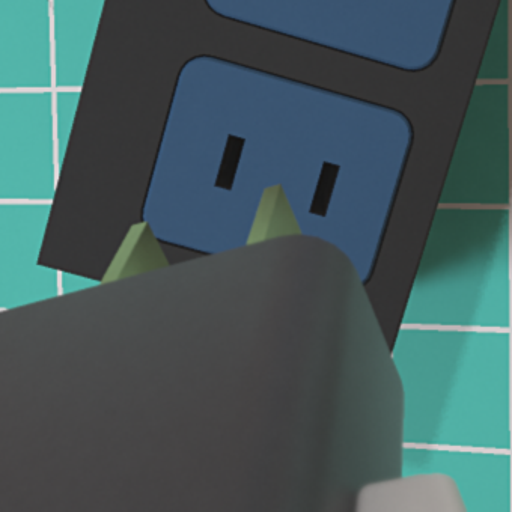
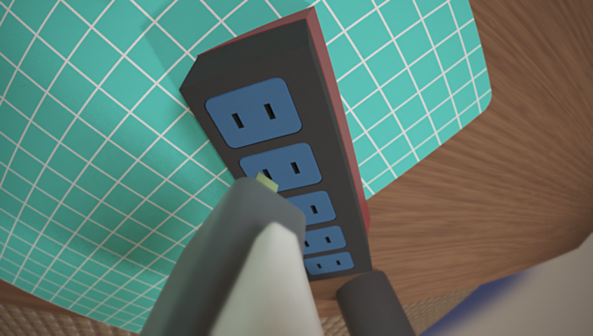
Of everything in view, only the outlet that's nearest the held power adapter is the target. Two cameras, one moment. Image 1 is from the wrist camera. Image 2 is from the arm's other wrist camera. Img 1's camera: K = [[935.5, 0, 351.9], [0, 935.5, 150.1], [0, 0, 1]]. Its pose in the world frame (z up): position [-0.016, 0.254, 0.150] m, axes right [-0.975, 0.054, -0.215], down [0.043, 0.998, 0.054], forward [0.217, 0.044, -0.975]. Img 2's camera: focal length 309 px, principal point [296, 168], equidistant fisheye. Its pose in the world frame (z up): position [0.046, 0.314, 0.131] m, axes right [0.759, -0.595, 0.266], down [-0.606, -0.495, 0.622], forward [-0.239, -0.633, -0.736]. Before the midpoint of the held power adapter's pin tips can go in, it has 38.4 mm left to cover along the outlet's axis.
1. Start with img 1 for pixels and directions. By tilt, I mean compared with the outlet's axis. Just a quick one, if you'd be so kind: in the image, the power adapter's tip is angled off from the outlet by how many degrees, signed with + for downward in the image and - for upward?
-18°
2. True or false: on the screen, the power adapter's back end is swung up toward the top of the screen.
False
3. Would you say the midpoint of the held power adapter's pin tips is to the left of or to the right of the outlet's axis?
Left
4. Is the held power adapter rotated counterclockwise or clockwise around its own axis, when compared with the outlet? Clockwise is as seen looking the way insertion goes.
Counterclockwise
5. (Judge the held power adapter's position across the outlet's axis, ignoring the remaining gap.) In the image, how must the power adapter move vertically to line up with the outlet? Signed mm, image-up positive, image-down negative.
-1 mm
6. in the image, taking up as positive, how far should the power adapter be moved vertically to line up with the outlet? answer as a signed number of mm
-1 mm
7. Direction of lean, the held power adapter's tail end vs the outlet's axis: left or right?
Left
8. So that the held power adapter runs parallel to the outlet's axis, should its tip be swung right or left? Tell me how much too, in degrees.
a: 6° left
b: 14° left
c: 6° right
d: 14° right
a
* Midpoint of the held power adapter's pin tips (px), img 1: [220, 232]
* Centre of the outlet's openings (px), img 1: [277, 175]
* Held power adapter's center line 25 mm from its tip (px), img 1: [143, 432]
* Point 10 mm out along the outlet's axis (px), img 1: [273, 189]
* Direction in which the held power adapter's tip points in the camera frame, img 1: [0.07, -0.44, 0.90]
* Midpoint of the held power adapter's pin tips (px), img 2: [253, 195]
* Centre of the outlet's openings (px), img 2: [253, 116]
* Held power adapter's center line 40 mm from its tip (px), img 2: [211, 315]
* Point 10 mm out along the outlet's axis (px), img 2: [250, 133]
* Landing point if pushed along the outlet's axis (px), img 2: [263, 113]
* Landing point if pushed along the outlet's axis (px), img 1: [249, 167]
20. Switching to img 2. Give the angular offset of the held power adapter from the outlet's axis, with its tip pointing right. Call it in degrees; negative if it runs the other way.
8
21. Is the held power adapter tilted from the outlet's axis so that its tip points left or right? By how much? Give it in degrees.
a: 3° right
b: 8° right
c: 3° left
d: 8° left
b
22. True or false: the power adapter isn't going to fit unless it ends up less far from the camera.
False
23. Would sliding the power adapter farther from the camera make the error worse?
No
